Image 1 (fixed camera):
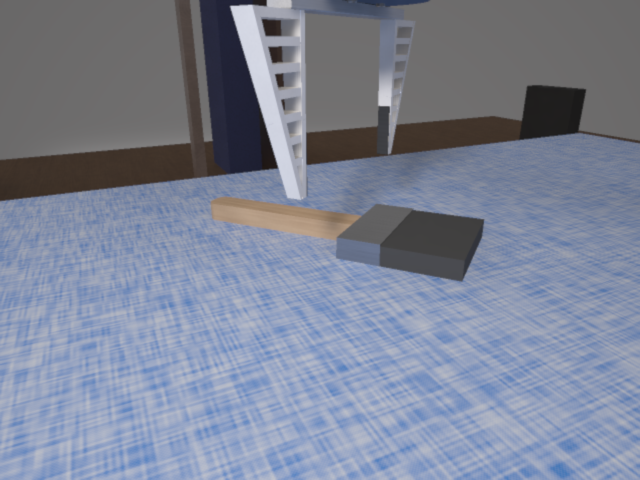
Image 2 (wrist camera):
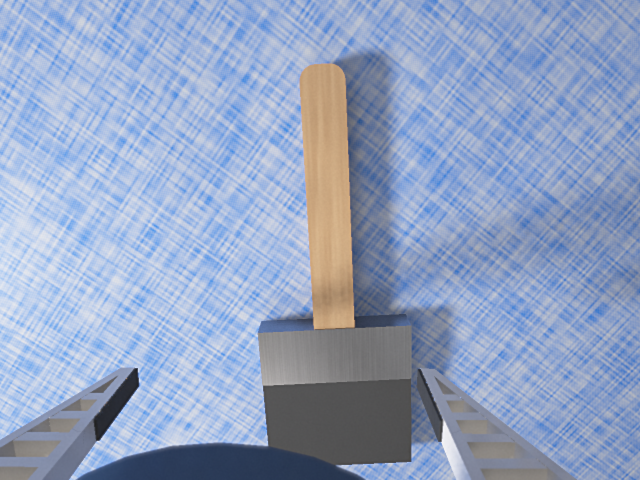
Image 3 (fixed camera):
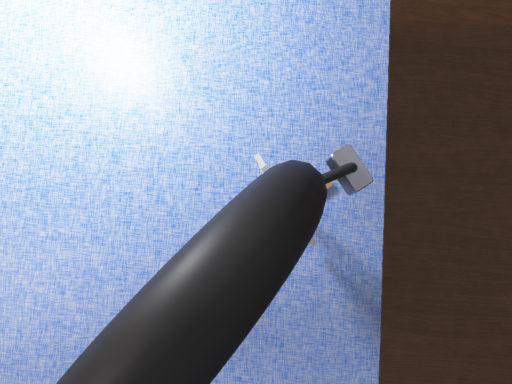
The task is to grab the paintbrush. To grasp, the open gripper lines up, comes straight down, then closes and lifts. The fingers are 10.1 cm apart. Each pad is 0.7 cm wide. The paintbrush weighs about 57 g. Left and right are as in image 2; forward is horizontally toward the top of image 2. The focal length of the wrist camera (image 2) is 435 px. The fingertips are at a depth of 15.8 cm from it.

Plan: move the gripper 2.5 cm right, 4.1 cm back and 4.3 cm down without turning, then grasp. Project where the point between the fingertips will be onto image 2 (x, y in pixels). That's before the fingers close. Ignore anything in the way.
(341, 406)

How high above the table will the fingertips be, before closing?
0.5 cm

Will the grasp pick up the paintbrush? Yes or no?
Yes

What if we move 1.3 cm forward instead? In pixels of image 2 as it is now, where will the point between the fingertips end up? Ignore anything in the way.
(277, 343)

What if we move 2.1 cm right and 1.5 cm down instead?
(335, 356)
